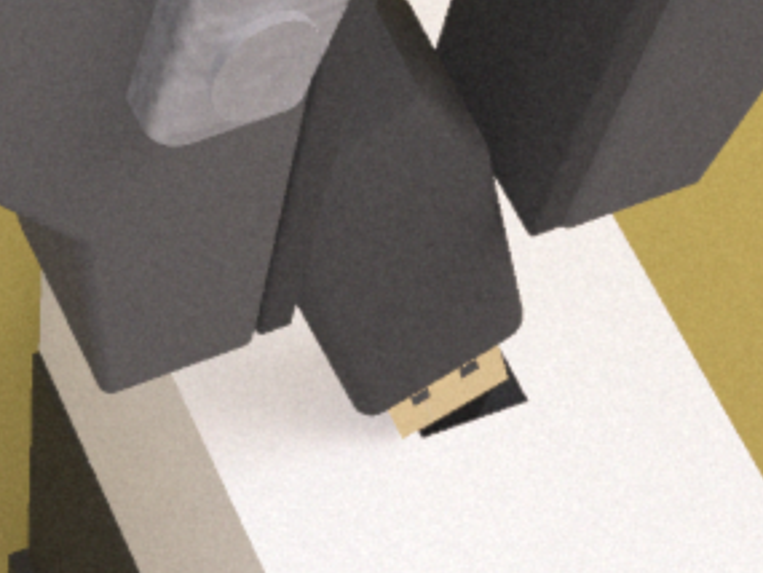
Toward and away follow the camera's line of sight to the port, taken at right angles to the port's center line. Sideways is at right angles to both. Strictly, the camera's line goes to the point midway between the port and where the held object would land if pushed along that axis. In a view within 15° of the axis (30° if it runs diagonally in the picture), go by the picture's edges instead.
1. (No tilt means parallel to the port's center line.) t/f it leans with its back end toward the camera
true
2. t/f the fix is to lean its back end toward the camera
false
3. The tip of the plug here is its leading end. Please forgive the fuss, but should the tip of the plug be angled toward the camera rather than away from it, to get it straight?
Yes
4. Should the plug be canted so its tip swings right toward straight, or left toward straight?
Left
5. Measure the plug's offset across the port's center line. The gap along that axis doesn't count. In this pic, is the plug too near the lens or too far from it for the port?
Too near
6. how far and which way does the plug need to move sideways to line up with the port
1.6 mm right
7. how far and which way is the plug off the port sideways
1.6 mm left
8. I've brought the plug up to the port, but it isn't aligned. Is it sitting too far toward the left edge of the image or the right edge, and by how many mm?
The left edge, 1.6 mm
